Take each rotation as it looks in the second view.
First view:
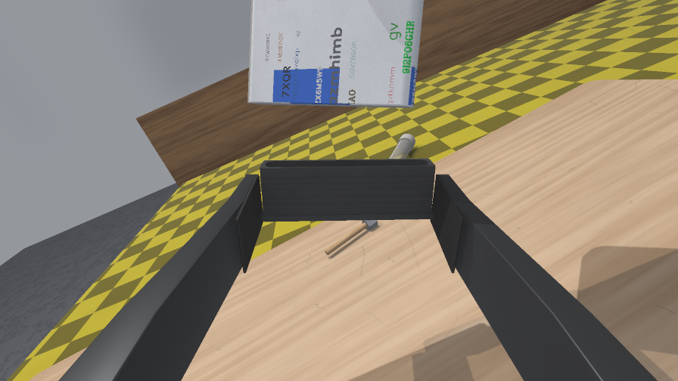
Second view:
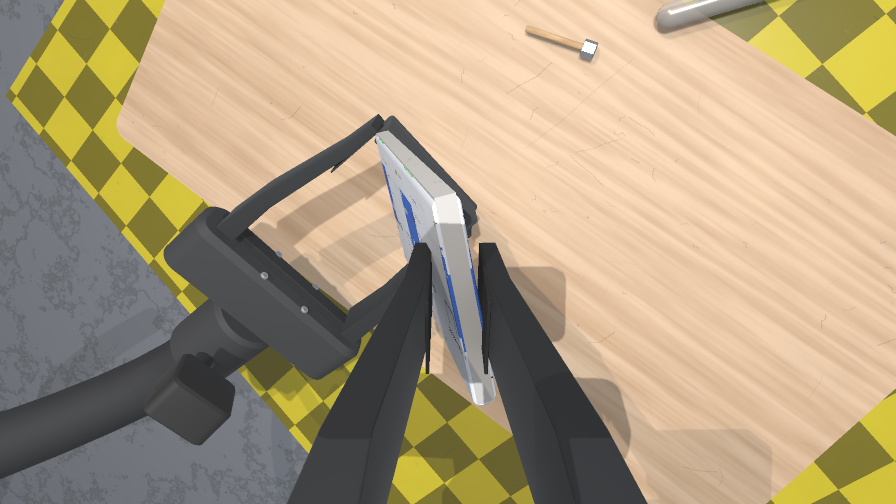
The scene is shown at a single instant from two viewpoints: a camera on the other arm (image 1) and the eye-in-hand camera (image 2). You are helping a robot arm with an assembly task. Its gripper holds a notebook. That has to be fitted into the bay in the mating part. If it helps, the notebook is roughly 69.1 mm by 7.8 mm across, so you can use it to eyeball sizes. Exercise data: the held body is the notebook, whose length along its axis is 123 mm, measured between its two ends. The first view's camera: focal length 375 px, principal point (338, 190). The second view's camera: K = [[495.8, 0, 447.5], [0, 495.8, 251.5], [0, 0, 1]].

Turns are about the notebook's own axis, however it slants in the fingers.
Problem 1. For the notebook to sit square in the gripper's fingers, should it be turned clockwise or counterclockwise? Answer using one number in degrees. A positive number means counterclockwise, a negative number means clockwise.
-11
